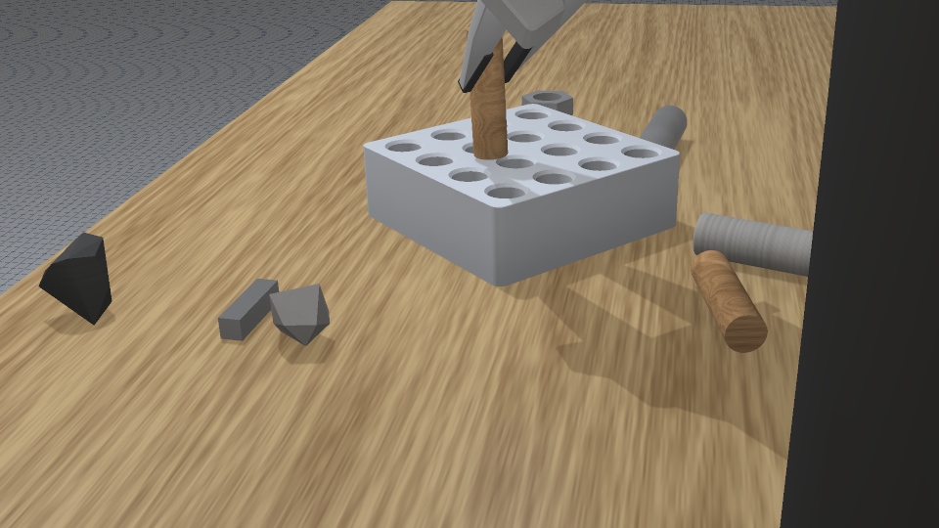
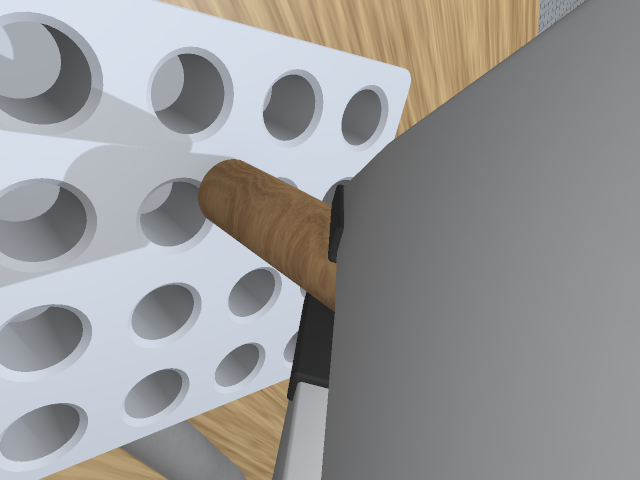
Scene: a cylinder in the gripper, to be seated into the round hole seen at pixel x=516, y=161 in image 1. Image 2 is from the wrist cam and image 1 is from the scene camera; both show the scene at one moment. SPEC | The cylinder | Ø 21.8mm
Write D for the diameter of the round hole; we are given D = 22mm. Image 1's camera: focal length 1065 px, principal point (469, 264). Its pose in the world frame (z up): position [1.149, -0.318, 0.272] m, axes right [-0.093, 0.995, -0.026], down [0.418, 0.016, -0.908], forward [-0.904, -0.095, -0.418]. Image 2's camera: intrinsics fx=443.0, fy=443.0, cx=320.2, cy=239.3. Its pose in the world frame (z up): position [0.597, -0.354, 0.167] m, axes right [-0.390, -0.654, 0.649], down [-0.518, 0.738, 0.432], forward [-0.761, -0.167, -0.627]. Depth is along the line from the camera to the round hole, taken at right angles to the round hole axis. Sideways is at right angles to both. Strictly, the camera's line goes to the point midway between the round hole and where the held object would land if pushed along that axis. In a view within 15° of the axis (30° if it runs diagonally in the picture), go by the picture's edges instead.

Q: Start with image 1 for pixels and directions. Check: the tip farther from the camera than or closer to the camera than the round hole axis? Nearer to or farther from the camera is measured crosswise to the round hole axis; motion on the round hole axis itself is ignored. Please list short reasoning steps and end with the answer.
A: Image 1: tip at (490, 153), round hole at (516, 161)
Image 2: tip at (229, 192), round hole at (178, 217)
Let g be the gap along the axis, d the offset away from image 1's camera, and s the offset to the right in image 1
s ≈ -16.1 mm
In image 1 it looks 5.1 mm out along the axis: 0.94 g + 0.33 d = 5.1
In image 2 it looks 5.8 mm out along the axis: 0.58 g + 0.81 d + 0.06 s = 5.8
Solving: g = 3.3 mm, d = 6.0 mm
So: farther
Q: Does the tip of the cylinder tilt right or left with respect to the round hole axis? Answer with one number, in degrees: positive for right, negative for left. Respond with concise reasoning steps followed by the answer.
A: Tip at (490, 153)
50 mm back along its center line: (486, 77)
If it were straight, that would be at (489, 76)
The difference has a component of 2.9 px left
At about 1.63 px/mm, that's 2.9 / 1.63 = 1.8 mm
Its rear end leans asin(1.8 / 50) = 2° that way, so its tip points right
So: 2
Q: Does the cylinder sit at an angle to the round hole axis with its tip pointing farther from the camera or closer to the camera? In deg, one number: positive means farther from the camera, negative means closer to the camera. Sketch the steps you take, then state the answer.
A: If it were straight, the cylinder would be seen about 71° from end-on
It's seen about 70° from end-on
Its rear end leans 71 - 70 = 1° closer to the camera, so its tip points farther from the camera
So: 1
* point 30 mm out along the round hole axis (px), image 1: (516, 115)
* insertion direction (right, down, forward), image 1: [0.03, 0.91, 0.42]
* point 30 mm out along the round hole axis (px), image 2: (228, 262)
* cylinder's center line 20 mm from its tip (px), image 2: (265, 214)
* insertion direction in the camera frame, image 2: [-0.65, -0.43, 0.63]
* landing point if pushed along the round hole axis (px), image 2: (224, 188)
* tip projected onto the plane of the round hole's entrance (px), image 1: (490, 158)
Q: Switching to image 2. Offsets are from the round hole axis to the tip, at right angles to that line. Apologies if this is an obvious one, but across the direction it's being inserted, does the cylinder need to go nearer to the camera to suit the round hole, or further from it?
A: nearer
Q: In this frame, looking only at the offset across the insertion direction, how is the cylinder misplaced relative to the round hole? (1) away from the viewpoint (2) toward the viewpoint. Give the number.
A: 1
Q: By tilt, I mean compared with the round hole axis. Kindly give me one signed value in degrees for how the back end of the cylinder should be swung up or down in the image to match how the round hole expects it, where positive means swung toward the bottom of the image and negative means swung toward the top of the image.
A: +2°
